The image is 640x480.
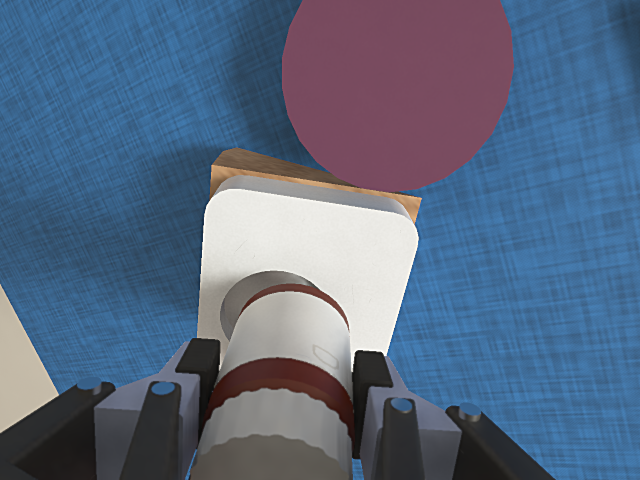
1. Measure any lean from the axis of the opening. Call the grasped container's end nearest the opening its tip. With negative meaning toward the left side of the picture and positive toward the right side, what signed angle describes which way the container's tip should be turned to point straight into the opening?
-2°

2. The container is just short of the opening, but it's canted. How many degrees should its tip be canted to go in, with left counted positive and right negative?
+2°

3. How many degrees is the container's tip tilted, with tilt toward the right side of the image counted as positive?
2°

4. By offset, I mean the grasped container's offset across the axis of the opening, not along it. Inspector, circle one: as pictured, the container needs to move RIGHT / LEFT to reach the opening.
Left

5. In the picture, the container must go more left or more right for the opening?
More left

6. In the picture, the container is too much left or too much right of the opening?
Too much right

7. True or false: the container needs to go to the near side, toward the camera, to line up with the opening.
False

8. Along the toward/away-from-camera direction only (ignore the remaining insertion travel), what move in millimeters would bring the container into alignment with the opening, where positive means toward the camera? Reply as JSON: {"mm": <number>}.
{"mm": -2.1}
